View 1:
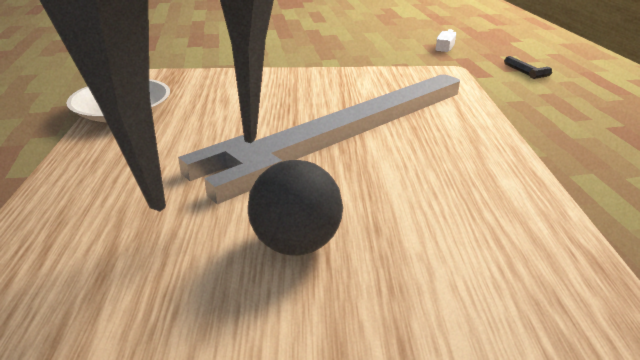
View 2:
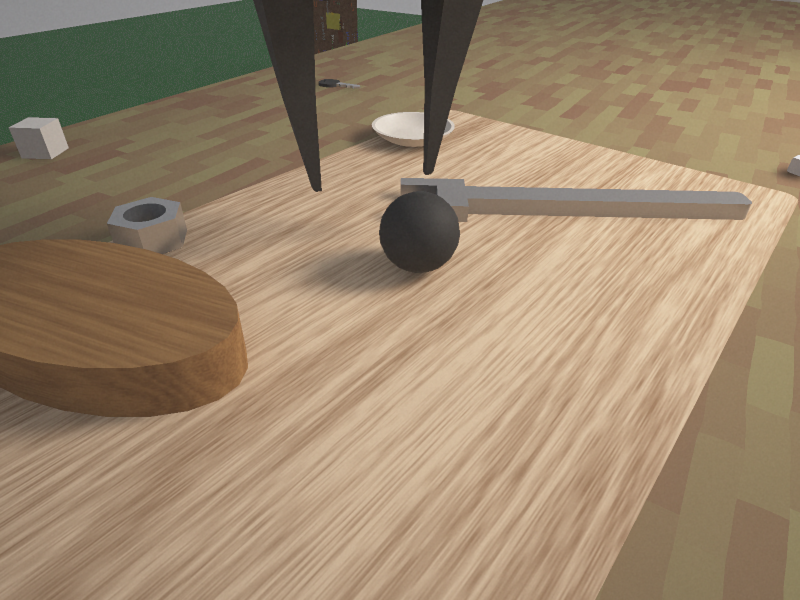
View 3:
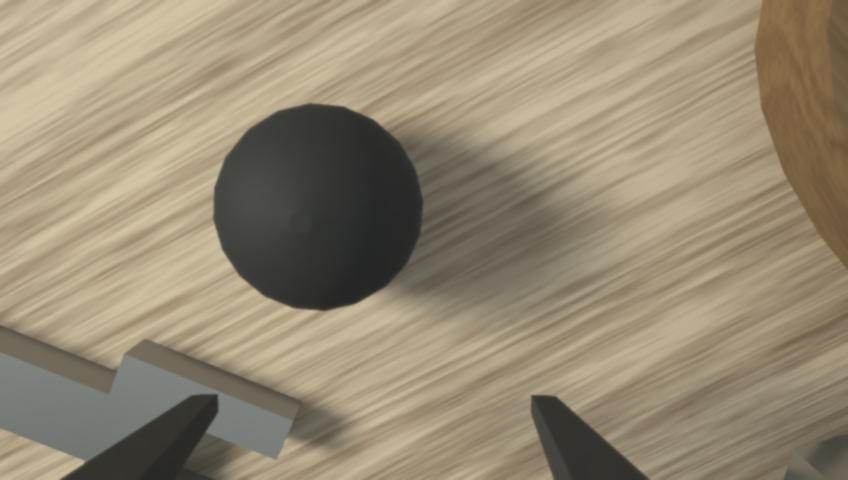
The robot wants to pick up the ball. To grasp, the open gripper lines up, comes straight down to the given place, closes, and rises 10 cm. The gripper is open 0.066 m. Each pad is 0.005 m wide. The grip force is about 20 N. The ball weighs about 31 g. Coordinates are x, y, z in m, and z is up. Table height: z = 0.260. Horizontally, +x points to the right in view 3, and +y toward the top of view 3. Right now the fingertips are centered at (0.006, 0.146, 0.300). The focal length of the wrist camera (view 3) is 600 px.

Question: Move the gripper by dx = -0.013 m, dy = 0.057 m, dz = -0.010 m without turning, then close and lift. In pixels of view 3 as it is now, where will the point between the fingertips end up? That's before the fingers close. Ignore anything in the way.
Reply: (312, 128)

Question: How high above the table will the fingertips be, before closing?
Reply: 0.029 m

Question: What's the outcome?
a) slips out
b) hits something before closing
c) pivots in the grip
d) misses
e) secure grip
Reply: a
